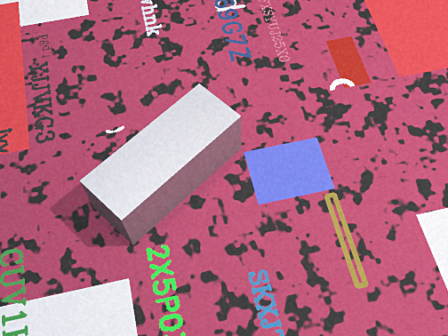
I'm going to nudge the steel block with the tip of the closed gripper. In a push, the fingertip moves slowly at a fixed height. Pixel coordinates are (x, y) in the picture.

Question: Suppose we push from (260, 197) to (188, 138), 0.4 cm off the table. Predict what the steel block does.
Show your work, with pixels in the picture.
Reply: In the picture, it goes mostly left.
The center of mass is at (166, 163). Projected to the push's height, it's at (169, 173).
The push's line passes above the center of mass.
Pushing left, above the center of mass, turns it counterclockwise.
Answer: It slides, and turns counterclockwise by about 45° (seen from above).
